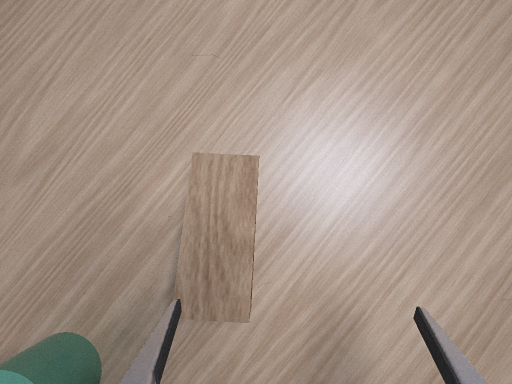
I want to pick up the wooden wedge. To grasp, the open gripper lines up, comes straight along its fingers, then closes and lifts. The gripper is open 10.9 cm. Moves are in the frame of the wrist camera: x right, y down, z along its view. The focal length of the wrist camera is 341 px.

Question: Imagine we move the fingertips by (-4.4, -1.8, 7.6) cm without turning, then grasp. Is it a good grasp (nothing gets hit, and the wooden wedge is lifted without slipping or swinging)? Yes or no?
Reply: Yes

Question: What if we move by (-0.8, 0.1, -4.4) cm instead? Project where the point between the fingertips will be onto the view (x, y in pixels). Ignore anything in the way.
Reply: (287, 355)
